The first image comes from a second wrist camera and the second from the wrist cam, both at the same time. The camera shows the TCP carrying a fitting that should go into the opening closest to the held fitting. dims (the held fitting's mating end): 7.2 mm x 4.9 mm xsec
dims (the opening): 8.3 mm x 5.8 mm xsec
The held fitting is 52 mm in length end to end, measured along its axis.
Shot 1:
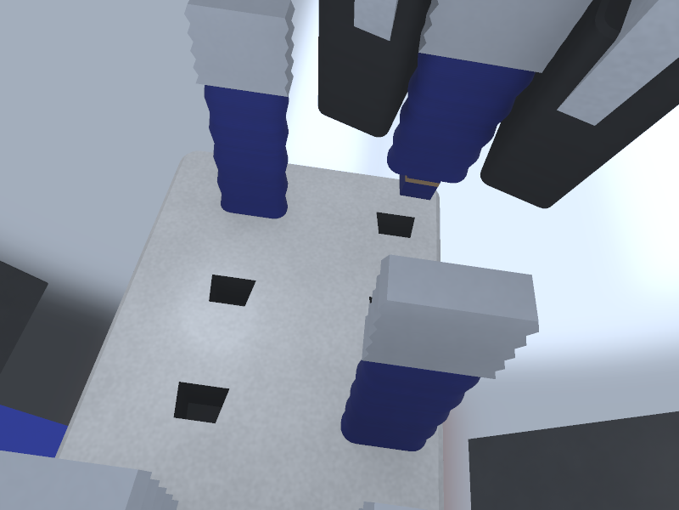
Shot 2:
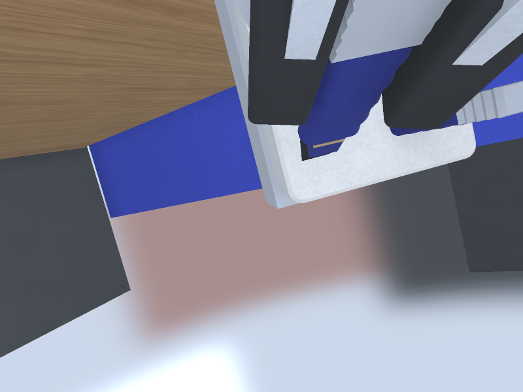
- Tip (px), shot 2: (320,146)
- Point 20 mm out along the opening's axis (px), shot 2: (337,142)
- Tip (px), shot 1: (416,186)
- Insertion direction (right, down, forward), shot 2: [-0.13, -0.08, 0.99]
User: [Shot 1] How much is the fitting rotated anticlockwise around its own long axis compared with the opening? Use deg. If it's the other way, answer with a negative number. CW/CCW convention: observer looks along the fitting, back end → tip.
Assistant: -2
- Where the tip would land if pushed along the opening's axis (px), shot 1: (403,226)
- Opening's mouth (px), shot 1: (395,225)
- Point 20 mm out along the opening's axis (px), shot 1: (415,153)
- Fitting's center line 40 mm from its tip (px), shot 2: (373,37)
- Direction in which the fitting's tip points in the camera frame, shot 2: [-0.04, 0.26, 0.96]
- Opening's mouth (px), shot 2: (313,147)
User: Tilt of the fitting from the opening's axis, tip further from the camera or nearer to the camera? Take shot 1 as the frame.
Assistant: Further
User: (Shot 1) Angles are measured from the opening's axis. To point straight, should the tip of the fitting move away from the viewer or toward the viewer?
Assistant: toward
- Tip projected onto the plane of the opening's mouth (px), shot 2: (307,148)
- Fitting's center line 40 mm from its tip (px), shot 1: (485,42)
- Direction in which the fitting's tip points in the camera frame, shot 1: [-0.04, 0.26, 0.96]
